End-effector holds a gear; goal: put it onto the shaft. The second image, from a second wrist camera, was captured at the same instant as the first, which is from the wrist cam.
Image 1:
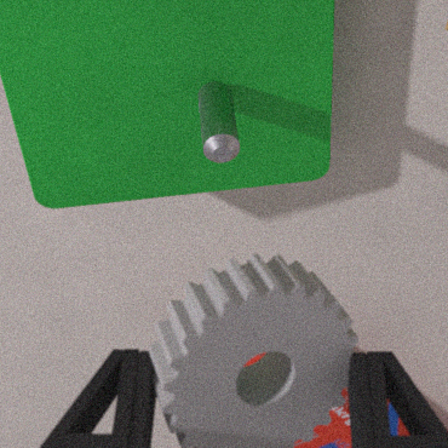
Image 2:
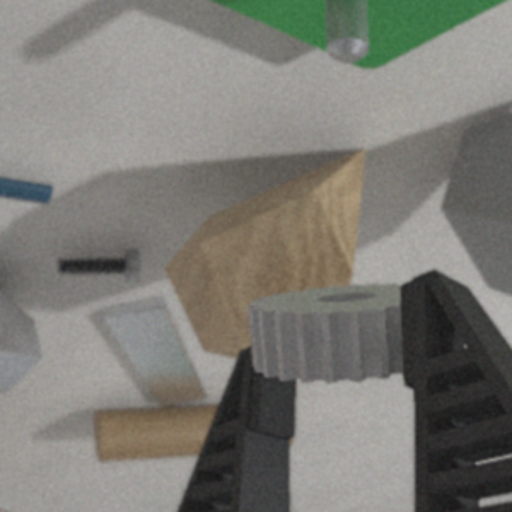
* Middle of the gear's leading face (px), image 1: [244, 341]
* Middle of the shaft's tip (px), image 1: [222, 154]
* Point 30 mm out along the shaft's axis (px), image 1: [236, 264]
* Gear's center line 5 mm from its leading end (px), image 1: [255, 360]
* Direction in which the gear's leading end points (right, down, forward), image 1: [-0.36, -0.29, 0.89]
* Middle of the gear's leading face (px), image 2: [347, 297]
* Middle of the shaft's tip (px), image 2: [348, 58]
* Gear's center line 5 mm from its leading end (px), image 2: [349, 328]
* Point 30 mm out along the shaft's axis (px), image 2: [353, 214]
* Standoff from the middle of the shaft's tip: 44 mm
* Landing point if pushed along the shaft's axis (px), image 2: [340, 53]
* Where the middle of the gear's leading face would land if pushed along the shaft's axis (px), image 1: [222, 162]
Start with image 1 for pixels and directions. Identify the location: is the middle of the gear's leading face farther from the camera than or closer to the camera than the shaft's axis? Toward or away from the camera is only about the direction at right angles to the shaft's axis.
Farther
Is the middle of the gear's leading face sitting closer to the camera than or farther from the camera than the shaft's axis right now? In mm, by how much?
2 mm farther
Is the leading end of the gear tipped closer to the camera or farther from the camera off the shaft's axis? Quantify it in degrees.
16° farther
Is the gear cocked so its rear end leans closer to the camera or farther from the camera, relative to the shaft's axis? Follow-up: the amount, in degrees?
16° closer
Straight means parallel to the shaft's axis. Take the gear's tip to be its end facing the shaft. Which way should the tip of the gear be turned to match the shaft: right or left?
Right
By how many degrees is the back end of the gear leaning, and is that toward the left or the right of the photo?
14°, toward the right.
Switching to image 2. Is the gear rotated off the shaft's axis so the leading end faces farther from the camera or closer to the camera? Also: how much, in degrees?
21° closer
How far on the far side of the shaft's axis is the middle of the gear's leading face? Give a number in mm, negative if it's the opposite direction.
-2
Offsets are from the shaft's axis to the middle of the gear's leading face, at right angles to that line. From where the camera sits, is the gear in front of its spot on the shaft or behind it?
in front
